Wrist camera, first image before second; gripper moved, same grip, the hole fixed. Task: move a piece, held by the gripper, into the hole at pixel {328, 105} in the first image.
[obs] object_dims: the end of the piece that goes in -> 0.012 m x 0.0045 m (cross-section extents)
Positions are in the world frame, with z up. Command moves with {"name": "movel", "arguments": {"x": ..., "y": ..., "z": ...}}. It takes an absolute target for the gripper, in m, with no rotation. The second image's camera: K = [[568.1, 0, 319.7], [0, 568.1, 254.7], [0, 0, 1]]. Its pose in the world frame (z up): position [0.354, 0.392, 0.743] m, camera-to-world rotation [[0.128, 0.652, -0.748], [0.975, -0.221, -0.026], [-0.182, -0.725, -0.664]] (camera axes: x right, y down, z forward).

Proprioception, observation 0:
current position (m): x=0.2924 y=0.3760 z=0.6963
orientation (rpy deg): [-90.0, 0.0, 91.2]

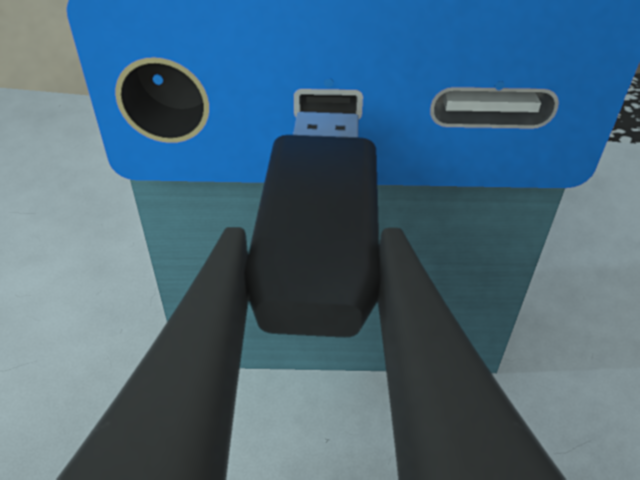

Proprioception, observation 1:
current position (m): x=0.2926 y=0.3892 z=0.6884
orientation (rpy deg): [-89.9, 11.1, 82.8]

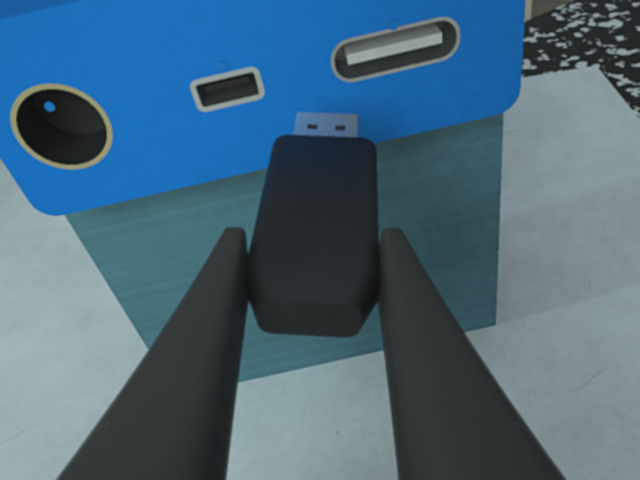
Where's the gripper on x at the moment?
0.2926 m
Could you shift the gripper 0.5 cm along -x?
{"name": "movel", "arguments": {"x": 0.2876, "y": 0.3892, "z": 0.6884}}
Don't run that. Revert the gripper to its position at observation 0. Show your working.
Now at x=0.2926 y=0.3892 z=0.6884
Move by x=-0.0002 y=-0.0132 z=0.0079
x: 0.2926 - 0.0002 = 0.2924
y: 0.3892 - 0.0132 = 0.3760
z: 0.6884 + 0.0079 = 0.6963
=> {"name": "movel", "arguments": {"x": 0.2924, "y": 0.3760, "z": 0.6963}}
